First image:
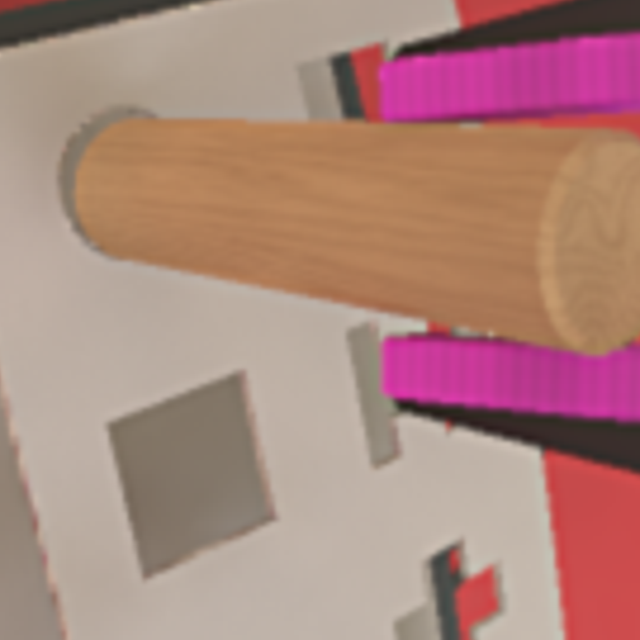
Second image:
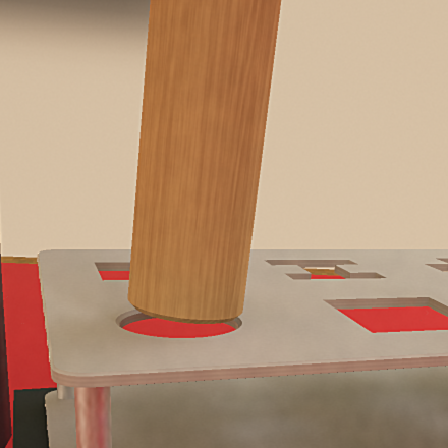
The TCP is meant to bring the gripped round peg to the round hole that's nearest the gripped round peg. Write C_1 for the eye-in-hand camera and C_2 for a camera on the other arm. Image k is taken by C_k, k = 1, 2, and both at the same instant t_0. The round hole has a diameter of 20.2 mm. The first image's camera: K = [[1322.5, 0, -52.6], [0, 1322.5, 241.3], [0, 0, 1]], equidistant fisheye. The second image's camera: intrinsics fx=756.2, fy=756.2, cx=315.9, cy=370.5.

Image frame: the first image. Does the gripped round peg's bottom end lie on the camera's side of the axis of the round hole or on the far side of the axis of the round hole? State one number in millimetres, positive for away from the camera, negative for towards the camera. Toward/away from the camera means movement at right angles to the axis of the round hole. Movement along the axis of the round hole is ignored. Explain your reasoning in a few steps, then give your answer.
The first image: tip at [134, 189], round hole at [127, 182]
The second image: tip at [185, 309], round hole at [179, 320]
Let g be the gap along the axis, d the offset away from the first image's camera, and s the offset downward in the first image
s ≈ 1.0 mm
In the first image it looks 0.9 mm out along the axis: 0.5 g + 0.87 d = 0.9
In the second image it looks 1.9 mm out along the axis: 0.97 g + 0.26 d = 1.9
Solving: g = 2.0 mm, d = -0.1 mm
=> -0.1

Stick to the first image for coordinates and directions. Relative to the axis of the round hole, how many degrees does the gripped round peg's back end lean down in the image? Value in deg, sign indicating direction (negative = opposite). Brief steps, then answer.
Tip at [134, 189]
50 mm back along its center line: [372, 215]
If it were straight, that would be at [371, 173]
The difference has a component of 42.3 px down in the image
At about 9.57 px/mm, that's 42.3 / 9.57 = 4.4 mm
Its back end leans asin(4.4 / 50) = 5° that way, so its tip points up in the image
=> 5

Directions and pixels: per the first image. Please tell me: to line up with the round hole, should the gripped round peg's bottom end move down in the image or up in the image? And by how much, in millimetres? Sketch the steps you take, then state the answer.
Tip at [134, 189], round hole at [127, 182]
Gap along the axis ≈ 2.1 mm
Pushed straight in, it lands at [126, 189]
Its miss has a component of 7.1 px down in the image
Scale that way ≈ 7.24 px/mm
Offset = 7.1 / 7.24 = 1.0 mm
=> 1.0 mm up

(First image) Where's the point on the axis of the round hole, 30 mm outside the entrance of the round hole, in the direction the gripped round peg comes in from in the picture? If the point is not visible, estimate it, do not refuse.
[252, 173]

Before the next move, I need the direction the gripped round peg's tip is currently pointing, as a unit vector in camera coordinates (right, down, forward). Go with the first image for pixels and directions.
[-0.38, -0.09, 0.92]

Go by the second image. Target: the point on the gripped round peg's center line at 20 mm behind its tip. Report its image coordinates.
[197, 191]

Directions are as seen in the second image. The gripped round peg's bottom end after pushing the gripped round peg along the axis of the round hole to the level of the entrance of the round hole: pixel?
[185, 320]
